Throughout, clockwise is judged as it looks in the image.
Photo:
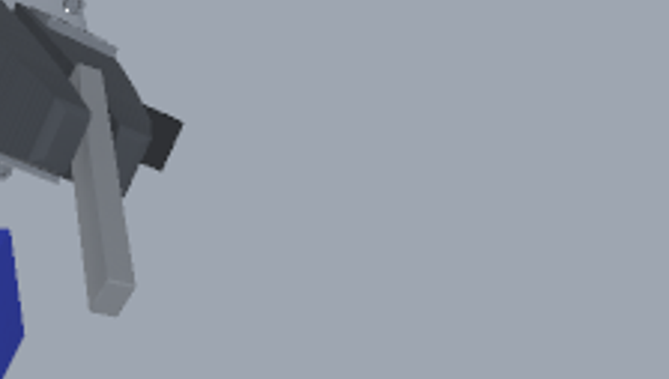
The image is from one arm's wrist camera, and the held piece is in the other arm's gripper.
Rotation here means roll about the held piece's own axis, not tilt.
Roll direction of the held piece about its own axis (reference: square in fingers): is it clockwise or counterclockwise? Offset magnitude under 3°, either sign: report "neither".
Counterclockwise
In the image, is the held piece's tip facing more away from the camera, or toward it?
Toward
